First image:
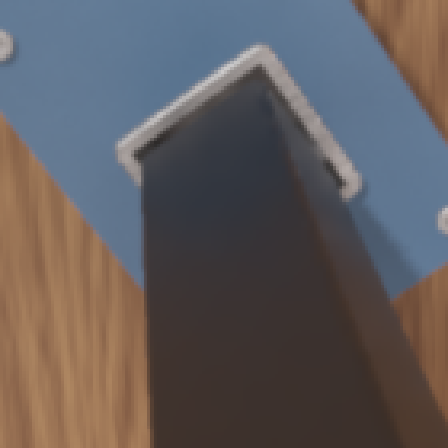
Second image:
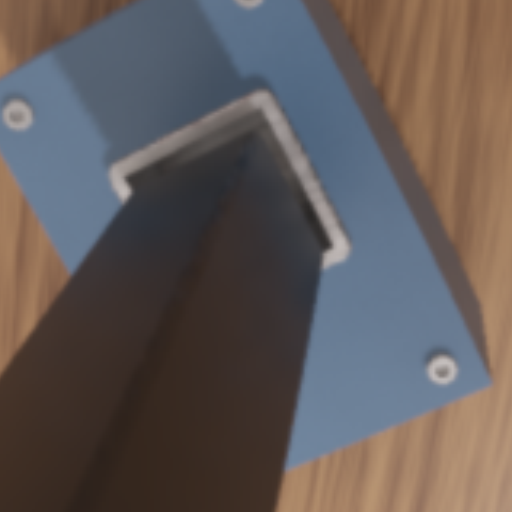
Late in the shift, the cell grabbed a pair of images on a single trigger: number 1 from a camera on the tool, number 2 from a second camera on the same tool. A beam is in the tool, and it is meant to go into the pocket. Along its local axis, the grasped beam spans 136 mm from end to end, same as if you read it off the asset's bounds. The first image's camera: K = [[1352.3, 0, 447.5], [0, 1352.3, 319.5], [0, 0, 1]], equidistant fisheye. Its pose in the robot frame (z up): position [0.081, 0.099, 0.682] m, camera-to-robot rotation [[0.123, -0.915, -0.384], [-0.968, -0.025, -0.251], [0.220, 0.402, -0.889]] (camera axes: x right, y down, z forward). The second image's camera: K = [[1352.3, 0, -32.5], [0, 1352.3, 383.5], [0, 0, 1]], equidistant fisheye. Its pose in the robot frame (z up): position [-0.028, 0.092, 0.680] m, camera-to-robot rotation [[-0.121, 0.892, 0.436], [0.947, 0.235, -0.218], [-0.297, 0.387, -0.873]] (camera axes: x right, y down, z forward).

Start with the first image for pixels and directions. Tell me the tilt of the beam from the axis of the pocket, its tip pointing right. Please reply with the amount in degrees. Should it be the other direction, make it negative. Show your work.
Tip at (240, 176)
50 mm back along its center line: (279, 331)
If it were straight, that would be at (280, 330)
The difference has a component of 1.1 px left
At about 10.01 px/mm, that's 1.1 / 10.01 = 0.1 mm
Its back end leans asin(0.1 / 50) = 0° that way
Answer: 0
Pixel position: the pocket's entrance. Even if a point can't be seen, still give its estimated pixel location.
(240, 169)
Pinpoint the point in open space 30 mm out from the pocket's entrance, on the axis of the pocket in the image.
(260, 245)
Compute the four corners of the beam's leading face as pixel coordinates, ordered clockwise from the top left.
(136, 162), (259, 75), (342, 191), (222, 274)
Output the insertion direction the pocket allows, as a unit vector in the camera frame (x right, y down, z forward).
[-0.22, -0.40, 0.89]
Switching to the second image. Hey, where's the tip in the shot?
(226, 226)
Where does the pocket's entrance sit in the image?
(229, 211)
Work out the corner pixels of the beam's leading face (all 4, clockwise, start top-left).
(125, 193), (257, 127), (328, 261), (196, 321)
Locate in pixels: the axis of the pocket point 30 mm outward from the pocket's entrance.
(197, 282)
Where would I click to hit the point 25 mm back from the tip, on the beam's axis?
(200, 287)
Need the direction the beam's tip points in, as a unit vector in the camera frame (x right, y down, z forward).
[0.30, -0.39, 0.87]
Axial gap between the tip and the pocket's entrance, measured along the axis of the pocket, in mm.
5.3 mm
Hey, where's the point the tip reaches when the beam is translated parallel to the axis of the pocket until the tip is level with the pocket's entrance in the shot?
(231, 216)
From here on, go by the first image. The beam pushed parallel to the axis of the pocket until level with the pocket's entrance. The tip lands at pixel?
(237, 165)
